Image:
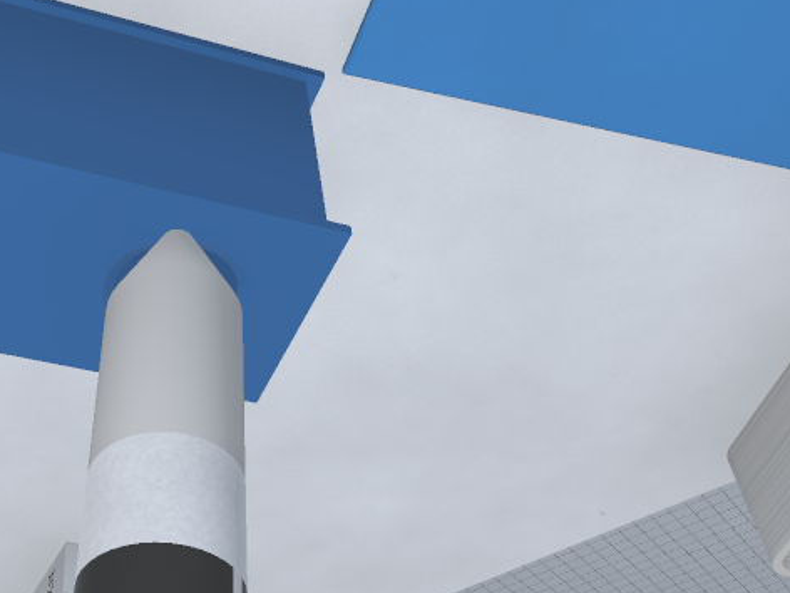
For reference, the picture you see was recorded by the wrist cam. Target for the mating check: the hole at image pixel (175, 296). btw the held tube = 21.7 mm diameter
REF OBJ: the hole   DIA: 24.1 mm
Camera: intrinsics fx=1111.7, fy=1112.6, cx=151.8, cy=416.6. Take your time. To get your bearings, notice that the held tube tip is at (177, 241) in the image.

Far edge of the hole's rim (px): (176, 339)
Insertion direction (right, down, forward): [0.00, -0.77, 0.64]
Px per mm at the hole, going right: 5.2
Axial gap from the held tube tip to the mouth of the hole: 9.0 mm
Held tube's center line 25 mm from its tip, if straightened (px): (179, 348)
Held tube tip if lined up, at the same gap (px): (176, 330)
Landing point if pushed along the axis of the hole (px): (176, 207)
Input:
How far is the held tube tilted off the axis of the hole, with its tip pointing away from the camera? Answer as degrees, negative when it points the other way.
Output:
+4.0
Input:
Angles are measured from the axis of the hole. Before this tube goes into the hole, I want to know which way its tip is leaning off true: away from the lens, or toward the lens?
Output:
Away from the lens
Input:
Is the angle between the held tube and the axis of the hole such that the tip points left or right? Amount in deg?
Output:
2.5° right
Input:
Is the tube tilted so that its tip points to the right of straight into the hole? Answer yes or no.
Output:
yes
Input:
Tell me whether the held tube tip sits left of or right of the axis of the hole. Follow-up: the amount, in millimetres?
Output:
0.5 mm right
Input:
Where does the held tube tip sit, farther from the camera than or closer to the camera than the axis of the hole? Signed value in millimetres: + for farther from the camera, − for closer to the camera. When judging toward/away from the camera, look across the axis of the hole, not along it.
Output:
-21.5
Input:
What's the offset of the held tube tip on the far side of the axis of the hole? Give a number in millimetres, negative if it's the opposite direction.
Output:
-21.5
